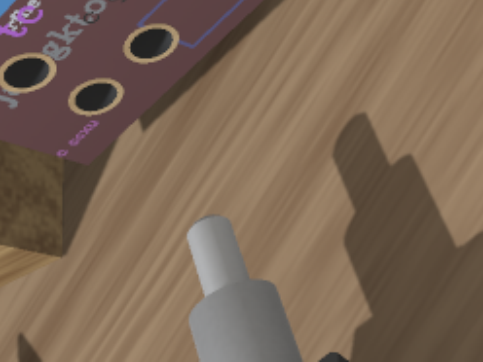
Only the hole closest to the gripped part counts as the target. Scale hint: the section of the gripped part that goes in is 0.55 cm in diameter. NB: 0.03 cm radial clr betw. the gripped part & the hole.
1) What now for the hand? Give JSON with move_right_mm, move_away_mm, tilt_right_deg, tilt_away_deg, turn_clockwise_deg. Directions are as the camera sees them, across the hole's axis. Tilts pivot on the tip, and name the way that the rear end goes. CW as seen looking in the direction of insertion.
{"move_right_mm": 0.1, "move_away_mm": 0.0, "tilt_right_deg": 0, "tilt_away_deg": -1, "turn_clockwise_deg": 0}
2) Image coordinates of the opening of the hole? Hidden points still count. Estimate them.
(151, 43)
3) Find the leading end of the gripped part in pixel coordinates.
(207, 224)
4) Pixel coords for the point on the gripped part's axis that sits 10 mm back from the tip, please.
(231, 298)
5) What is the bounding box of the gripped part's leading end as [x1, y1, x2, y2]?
[191, 214, 222, 233]
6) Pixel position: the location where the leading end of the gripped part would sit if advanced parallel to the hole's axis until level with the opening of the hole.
(150, 43)
